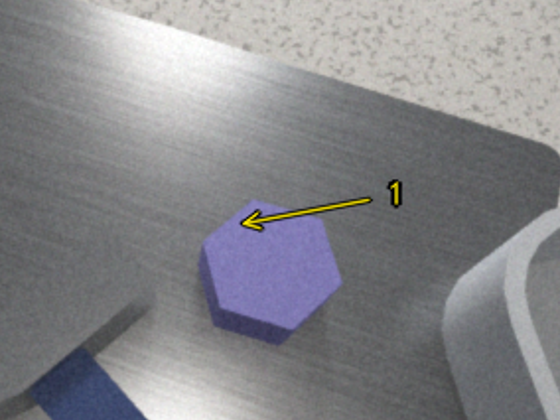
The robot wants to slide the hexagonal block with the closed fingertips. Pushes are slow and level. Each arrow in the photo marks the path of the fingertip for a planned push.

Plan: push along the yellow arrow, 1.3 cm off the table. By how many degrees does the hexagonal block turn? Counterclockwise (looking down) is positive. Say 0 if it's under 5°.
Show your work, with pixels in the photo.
The push goes from [369, 199] to [243, 223].
In the photo, it goes mostly left.
The center of mass is at [266, 273].
The push's line passes above the center of mass.
Pushing left, above the center of mass, turns it counterclockwise.
Answer: 34
